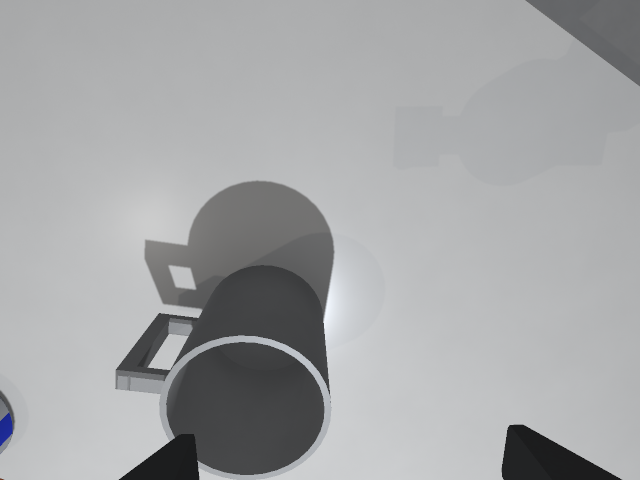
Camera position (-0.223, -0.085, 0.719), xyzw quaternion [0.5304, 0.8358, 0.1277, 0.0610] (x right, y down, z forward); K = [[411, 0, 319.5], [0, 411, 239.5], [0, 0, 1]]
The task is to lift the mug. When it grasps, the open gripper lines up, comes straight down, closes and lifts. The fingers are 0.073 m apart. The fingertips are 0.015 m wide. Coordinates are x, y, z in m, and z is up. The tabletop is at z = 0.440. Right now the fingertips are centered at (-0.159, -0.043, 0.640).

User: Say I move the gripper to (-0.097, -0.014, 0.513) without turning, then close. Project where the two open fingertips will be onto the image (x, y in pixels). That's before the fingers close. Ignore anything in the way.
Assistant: (262, 382) and (388, 379)

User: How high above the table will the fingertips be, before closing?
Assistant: 0.073 m

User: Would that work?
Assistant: Yes

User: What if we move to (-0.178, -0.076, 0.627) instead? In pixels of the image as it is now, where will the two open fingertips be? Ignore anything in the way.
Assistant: (112, 314) and (412, 308)

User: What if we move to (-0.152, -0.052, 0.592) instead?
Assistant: (202, 357) and (411, 352)

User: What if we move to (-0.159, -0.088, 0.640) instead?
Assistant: (2, 391) and (336, 383)

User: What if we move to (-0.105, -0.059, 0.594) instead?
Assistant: (136, 457) and (335, 451)
